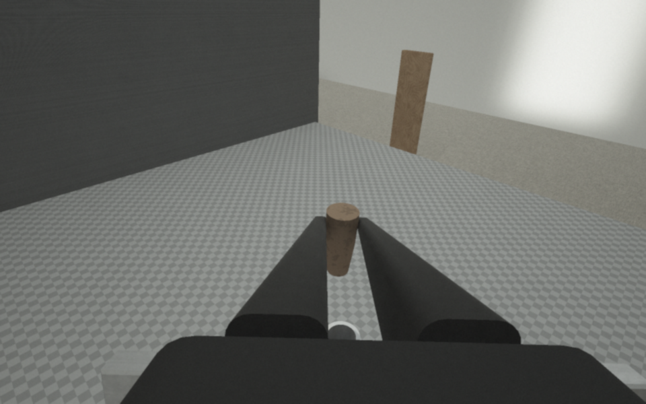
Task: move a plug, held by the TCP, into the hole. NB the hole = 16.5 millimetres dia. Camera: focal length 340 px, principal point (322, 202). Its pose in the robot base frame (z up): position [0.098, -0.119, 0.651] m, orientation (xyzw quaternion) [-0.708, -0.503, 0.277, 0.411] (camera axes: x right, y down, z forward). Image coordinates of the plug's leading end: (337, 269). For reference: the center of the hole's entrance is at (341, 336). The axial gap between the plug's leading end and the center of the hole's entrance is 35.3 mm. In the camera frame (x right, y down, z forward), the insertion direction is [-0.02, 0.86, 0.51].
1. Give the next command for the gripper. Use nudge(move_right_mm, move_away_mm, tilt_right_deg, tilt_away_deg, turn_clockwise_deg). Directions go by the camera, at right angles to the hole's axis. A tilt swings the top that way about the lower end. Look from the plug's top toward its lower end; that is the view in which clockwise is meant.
nudge(4.5, -15.6, -1, 0, 0)

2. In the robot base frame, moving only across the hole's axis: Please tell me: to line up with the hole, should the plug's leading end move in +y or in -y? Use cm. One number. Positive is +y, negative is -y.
-0.26

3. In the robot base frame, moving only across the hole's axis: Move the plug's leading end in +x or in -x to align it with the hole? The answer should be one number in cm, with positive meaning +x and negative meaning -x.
1.61

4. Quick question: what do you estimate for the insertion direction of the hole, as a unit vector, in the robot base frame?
[0.00, 0.00, -1.00]

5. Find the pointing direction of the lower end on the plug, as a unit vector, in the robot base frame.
[-0.01, -0.02, -1.00]

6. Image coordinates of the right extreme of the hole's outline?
(356, 337)

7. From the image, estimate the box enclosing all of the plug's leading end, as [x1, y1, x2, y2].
[326, 262, 348, 276]

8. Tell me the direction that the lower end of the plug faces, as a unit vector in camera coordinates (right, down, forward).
[-0.05, 0.86, 0.51]

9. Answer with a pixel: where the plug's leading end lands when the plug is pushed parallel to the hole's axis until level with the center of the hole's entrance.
(335, 313)
